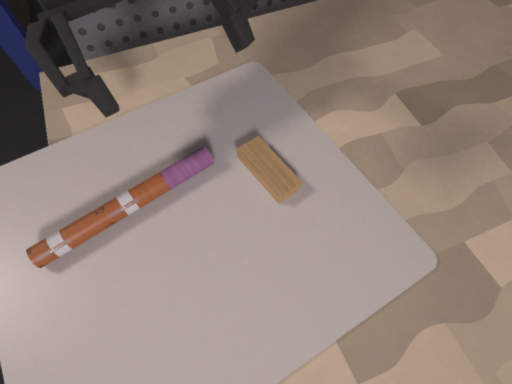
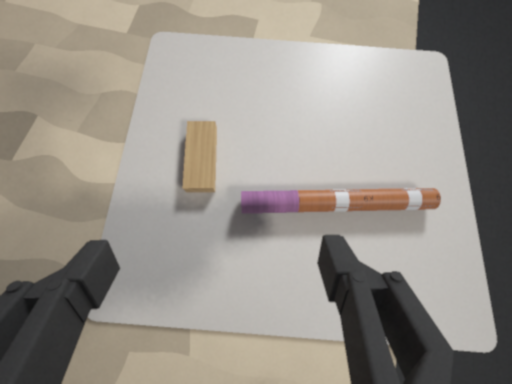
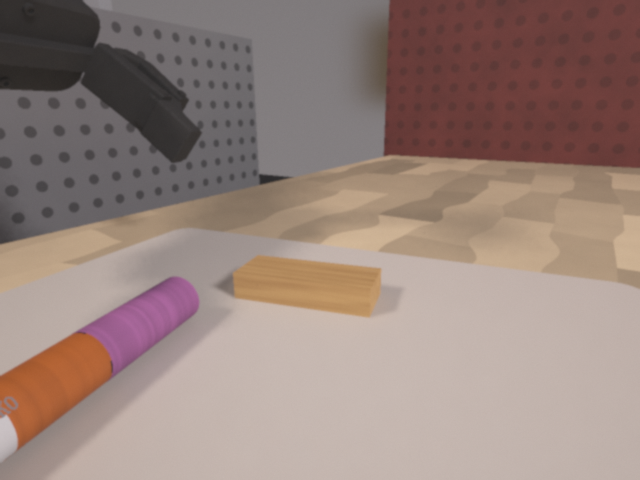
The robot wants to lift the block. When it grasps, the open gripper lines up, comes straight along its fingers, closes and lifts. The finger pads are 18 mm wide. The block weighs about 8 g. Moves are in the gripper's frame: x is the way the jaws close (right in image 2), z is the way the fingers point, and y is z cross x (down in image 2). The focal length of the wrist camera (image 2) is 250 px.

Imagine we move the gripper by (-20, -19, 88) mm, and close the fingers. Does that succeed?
Yes.

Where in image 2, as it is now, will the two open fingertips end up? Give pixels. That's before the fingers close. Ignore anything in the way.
(131, 146) and (267, 144)
